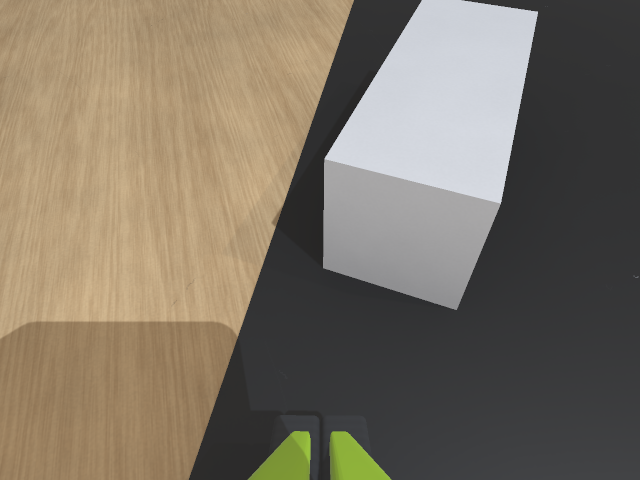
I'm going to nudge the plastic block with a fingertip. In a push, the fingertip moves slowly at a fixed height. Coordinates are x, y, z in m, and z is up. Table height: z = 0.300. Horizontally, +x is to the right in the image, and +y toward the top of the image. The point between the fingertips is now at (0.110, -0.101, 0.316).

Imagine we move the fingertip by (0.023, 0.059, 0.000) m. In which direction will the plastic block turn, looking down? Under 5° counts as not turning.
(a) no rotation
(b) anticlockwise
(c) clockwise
a

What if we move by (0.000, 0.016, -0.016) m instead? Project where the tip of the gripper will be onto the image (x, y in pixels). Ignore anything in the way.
(319, 403)
